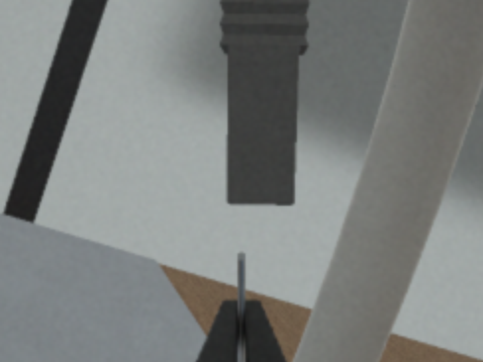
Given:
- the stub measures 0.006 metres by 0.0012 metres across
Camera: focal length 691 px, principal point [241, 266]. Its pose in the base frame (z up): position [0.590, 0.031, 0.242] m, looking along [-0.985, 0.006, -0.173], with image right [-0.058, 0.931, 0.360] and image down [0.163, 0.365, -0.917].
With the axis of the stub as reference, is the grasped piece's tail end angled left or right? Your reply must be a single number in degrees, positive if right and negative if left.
1
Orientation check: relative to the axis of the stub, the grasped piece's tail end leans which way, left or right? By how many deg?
Right, 1 deg
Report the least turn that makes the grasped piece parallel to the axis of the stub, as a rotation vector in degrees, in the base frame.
[1, 2, 1]
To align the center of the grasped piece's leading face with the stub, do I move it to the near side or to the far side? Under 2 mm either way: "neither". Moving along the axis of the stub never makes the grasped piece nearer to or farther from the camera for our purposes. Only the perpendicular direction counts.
neither
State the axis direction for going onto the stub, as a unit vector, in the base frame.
[-0.08, 0.36, -0.93]
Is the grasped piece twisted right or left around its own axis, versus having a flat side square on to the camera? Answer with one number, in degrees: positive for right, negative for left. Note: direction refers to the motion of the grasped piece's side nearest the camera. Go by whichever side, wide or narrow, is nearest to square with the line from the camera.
0
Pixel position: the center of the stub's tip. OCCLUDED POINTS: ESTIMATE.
[241, 256]
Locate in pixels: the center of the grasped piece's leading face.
[260, 199]
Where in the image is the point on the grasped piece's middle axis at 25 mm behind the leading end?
[264, 41]
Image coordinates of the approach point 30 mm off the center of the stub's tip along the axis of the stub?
[241, 71]
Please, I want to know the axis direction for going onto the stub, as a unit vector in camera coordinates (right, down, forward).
[0.00, 0.97, 0.24]
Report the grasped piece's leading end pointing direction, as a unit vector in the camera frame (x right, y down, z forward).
[-0.02, 0.98, 0.20]
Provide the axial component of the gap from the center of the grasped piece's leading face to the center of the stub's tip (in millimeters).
10 mm
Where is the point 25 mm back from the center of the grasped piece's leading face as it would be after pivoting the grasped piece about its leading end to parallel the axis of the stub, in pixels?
[261, 41]
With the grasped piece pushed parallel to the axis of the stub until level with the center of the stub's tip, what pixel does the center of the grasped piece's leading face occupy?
[260, 256]
